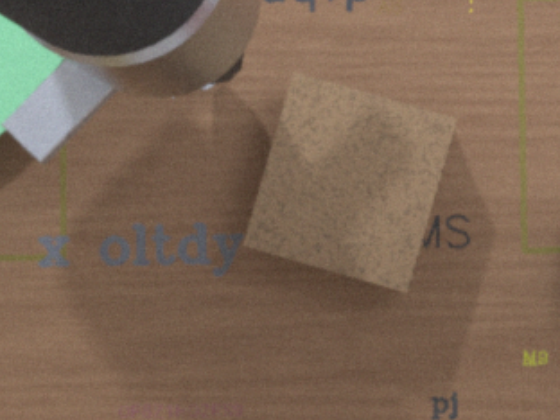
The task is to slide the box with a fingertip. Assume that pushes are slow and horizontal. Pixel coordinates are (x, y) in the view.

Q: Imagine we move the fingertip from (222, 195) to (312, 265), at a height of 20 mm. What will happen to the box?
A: It slides, and turns counterclockwise by about 40° (seen from above).
